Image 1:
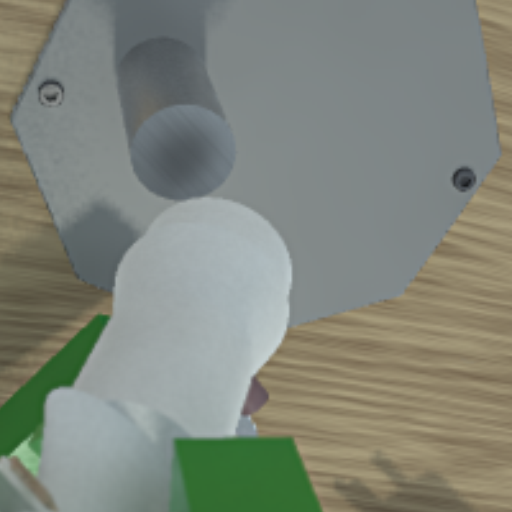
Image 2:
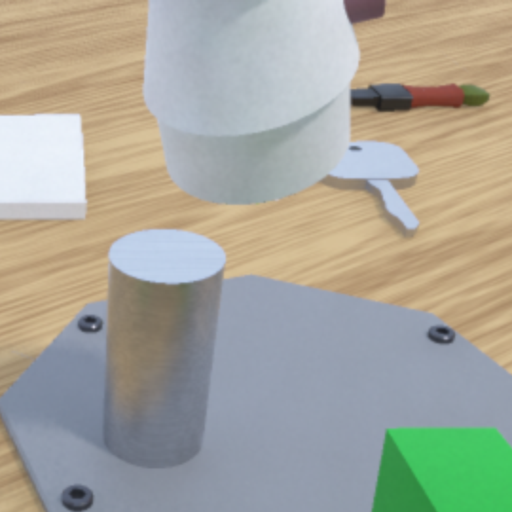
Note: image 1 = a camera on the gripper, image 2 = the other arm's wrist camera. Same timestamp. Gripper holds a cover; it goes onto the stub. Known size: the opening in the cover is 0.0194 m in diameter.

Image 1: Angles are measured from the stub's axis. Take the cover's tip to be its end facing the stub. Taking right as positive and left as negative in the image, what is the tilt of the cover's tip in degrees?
18°
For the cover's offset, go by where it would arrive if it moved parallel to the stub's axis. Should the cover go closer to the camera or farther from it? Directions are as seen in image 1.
Closer
